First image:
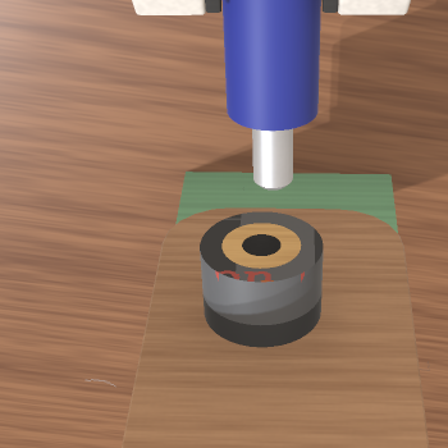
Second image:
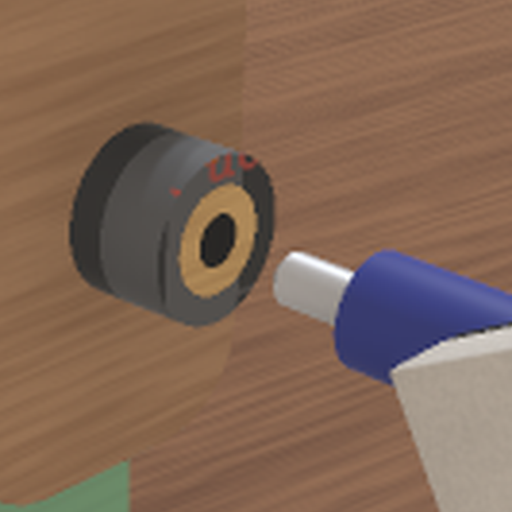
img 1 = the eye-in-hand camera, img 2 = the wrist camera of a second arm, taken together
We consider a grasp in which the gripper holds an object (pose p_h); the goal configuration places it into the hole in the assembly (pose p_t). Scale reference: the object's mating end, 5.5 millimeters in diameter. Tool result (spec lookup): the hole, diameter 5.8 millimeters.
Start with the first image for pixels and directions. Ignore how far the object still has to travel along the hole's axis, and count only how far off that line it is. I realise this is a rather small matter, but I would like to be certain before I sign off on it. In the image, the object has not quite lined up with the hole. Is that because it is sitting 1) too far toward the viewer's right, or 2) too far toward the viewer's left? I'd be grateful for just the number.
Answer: 1
